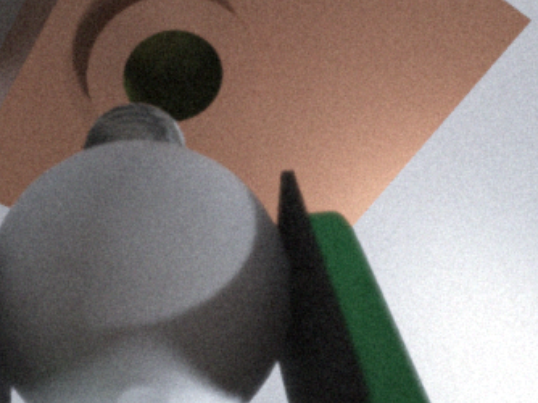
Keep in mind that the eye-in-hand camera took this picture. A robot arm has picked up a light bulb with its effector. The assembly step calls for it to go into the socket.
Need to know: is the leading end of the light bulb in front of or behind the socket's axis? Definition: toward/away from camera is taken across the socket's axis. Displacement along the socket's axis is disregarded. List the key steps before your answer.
Leading end at [134, 146], socket at [173, 77]
Gap along the axis ≈ 14.4 mm
Pushed straight in, it lands at [129, 99]
Its miss has a component of 14.4 px away from the viewer
Scale that way ≈ 5.97 px/mm
Offset = 14.4 / 5.97 = 2.4 mm
Answer: behind

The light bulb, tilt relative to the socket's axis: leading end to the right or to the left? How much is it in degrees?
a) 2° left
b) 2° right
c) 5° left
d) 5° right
b

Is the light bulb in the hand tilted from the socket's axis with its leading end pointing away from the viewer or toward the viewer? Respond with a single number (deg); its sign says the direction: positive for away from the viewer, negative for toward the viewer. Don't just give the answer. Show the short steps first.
Leading end at [134, 146]
30 mm back along its center line: [138, 280]
If it were straight, that would be at [150, 290]
The difference has a component of 11.6 px toward the viewer
At about 7.34 px/mm, that's 11.6 / 7.34 = 1.6 mm
Its back end leans asin(1.6 / 30) = 3° that way, so its leading end points away from the viewer
Answer: 3

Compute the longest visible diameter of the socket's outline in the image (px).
100 px

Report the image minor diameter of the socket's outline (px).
91 px

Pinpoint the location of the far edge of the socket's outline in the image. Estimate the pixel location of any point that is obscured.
[179, 121]

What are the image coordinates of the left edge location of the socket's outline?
[123, 85]

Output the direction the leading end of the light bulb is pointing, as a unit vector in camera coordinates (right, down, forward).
[-0.05, -0.52, 0.85]

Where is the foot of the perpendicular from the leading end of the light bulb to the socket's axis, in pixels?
[183, 123]
